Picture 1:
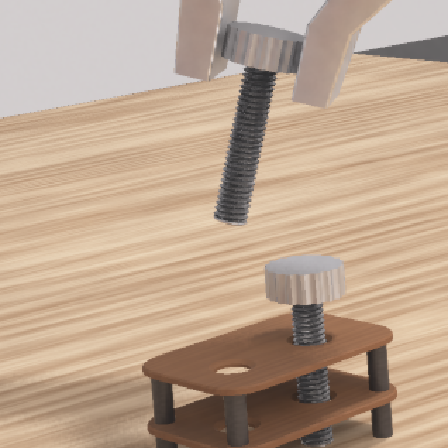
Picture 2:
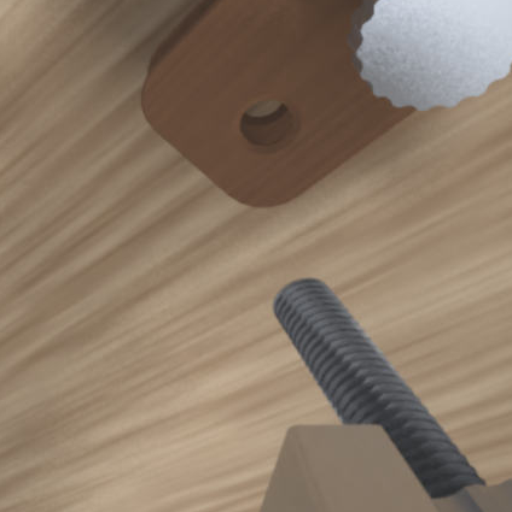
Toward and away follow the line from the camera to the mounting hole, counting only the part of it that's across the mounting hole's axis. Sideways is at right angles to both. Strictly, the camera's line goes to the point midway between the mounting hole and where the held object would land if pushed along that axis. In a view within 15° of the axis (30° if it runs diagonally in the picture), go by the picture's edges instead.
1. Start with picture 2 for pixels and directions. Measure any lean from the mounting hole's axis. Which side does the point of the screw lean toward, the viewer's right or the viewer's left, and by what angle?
The viewer's left, 15.4°
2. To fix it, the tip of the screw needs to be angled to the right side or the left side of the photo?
It needs to be angled to the right side.
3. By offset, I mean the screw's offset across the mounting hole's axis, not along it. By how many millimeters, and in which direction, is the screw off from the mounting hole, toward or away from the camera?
11.3 mm away from the camera
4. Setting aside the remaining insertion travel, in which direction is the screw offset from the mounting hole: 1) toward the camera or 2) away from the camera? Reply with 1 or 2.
2
